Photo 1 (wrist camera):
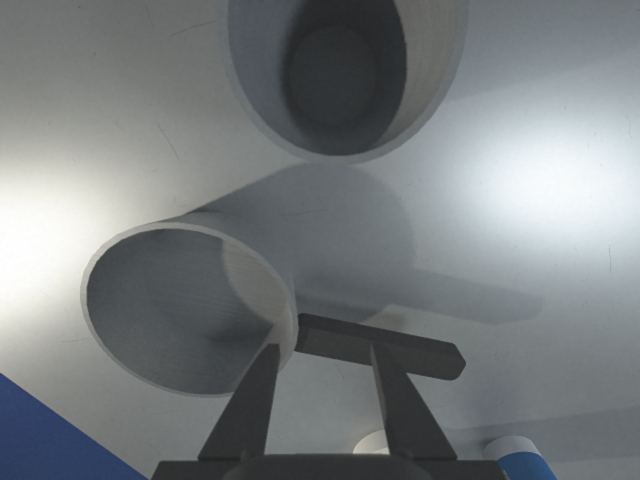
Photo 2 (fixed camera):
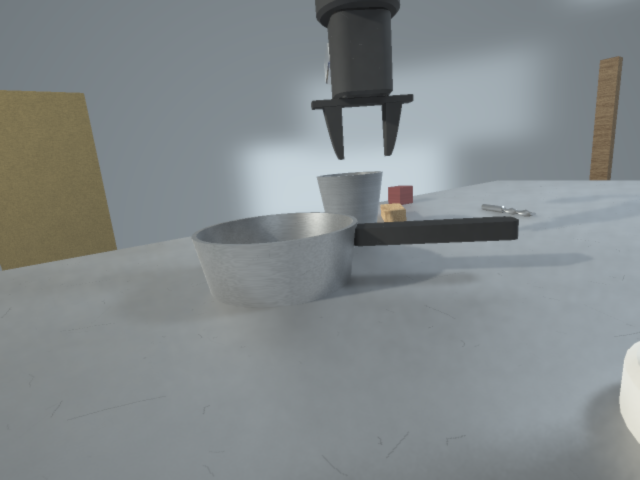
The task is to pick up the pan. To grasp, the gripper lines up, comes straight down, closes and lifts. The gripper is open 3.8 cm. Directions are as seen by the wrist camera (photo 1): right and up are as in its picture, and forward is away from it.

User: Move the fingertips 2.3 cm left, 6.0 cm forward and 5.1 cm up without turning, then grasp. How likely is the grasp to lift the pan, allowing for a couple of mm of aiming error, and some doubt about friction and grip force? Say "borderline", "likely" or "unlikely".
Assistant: unlikely

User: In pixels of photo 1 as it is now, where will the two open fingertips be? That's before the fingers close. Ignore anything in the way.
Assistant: (258, 231) and (317, 231)

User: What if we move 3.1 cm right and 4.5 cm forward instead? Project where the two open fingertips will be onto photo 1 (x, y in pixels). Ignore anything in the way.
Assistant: (344, 317) and (409, 317)

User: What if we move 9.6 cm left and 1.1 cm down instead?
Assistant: (52, 375) and (141, 374)

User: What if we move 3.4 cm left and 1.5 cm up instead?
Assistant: (198, 312) and (288, 311)

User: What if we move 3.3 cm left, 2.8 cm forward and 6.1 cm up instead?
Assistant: (225, 210) and (297, 209)
